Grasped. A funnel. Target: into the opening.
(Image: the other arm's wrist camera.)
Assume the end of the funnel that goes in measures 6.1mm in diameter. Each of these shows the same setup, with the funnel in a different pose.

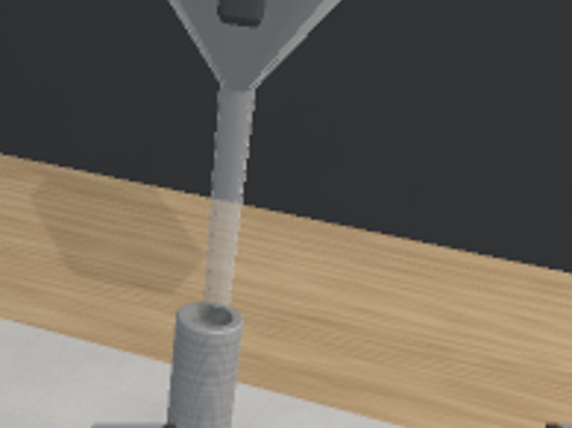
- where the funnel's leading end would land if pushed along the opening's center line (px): (216, 306)

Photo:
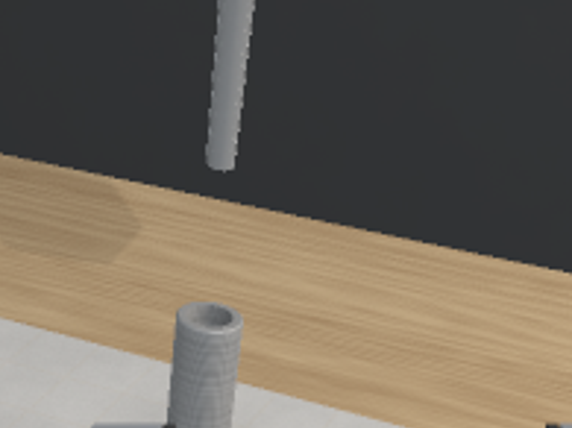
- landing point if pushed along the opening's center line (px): (204, 316)

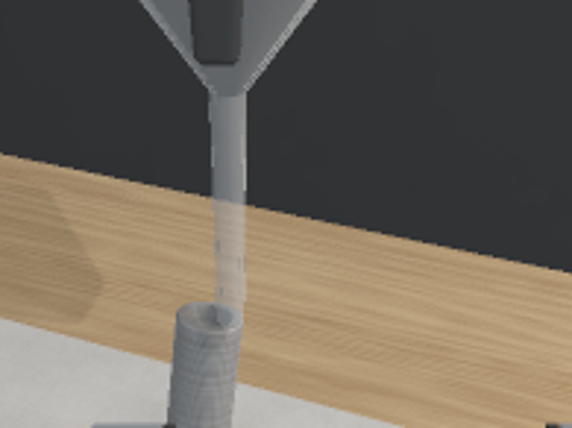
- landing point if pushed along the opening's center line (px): (228, 339)

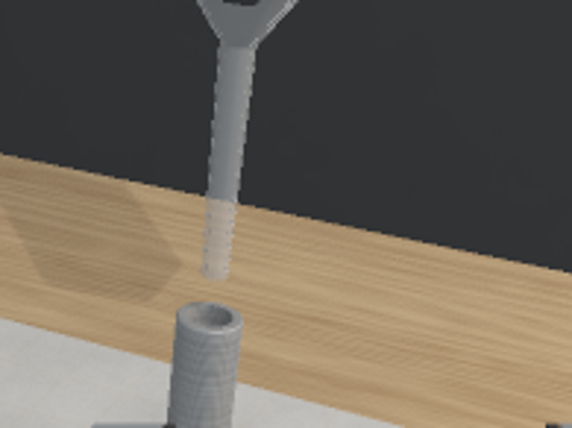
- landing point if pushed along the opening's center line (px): (210, 315)

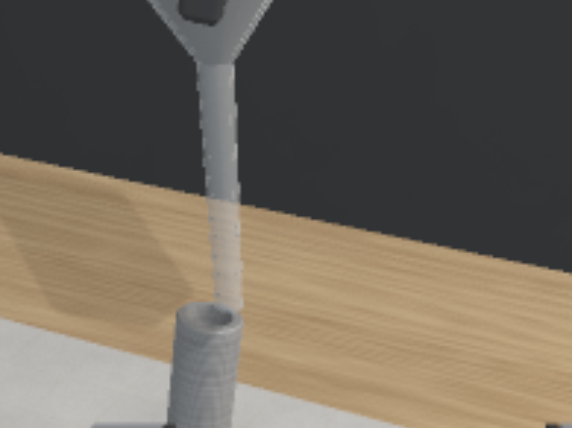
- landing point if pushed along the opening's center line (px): (225, 345)

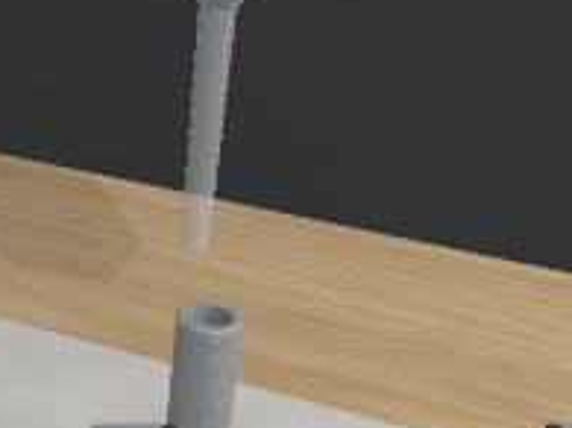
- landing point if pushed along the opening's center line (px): (188, 312)

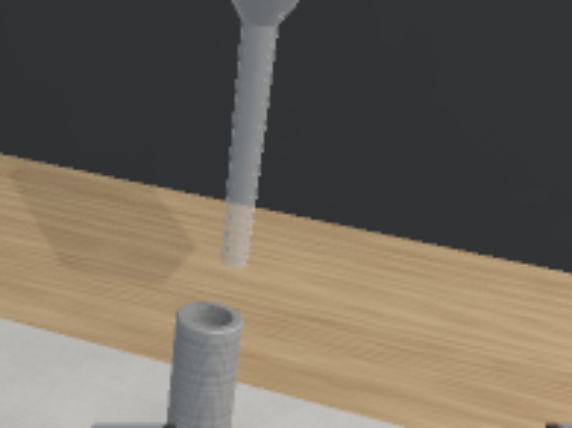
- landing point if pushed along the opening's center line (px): (228, 318)

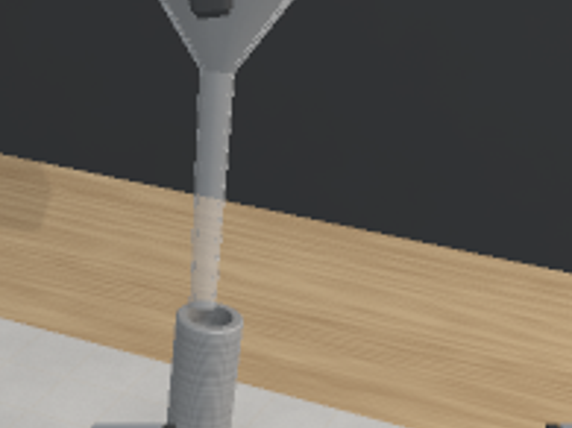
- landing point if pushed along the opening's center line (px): (202, 309)
